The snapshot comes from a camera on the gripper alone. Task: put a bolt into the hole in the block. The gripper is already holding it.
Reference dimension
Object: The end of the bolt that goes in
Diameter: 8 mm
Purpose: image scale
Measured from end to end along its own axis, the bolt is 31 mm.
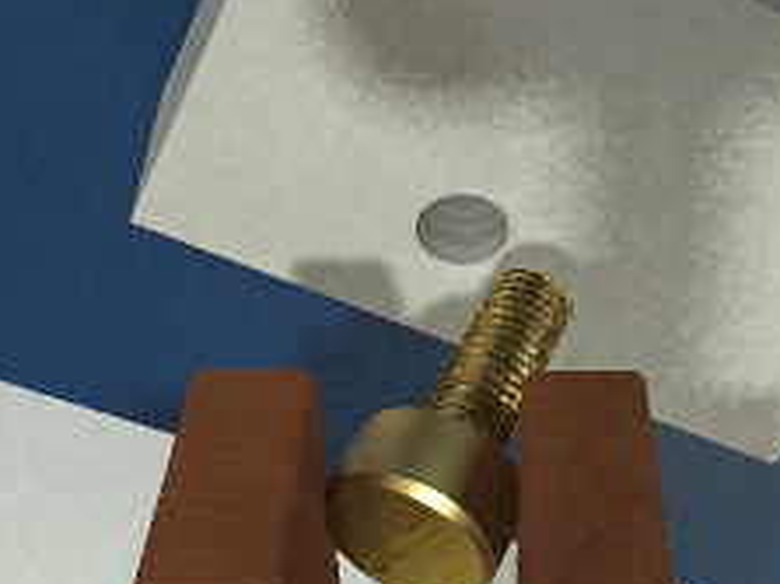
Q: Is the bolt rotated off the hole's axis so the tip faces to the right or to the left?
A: Right
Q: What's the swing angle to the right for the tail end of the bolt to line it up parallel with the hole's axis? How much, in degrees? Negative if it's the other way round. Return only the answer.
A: 21.0
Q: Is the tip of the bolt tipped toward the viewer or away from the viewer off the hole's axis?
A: Away
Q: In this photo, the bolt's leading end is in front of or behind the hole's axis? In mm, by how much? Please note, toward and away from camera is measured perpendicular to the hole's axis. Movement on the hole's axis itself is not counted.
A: 0 mm
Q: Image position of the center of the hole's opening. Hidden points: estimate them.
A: (462, 237)
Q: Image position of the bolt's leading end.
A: (533, 298)
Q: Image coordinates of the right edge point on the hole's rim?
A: (509, 236)
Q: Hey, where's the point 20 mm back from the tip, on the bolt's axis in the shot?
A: (454, 448)
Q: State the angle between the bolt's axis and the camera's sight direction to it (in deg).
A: 44.9
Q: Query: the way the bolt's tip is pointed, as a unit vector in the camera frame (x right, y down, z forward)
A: [0.35, -0.71, 0.61]
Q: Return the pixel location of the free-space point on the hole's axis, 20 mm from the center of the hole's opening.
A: (461, 390)
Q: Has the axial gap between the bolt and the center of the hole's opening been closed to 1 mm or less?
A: No
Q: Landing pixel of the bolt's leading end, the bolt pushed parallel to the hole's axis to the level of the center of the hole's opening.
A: (530, 232)
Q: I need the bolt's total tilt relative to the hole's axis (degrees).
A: 21.2
